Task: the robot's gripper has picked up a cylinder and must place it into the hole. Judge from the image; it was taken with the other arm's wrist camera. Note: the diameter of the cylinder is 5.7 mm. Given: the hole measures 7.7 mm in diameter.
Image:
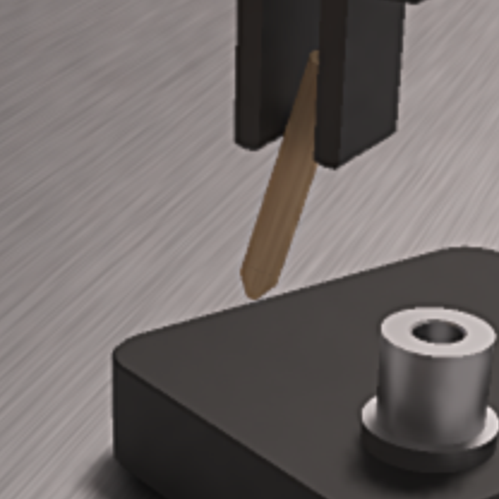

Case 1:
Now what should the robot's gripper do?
Tilt the cylinder's upper end 15° to the left and 8° further from the camera, pivoting on its tip. Shift the cylinder 27 mm to the right and 1 mm nearer to the camera. Then guide it straight in.

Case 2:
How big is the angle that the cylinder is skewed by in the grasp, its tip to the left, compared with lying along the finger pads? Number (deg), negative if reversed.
17
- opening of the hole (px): [438, 331]
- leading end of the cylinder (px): [252, 296]
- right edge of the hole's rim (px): [464, 333]
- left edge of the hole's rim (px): [411, 329]
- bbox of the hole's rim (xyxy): [412, 320, 464, 342]
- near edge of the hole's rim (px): [438, 342]
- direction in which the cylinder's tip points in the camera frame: [-0.33, 0.75, 0.57]
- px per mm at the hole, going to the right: 6.9
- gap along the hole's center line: 3 mm
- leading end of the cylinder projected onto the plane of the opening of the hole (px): [251, 317]
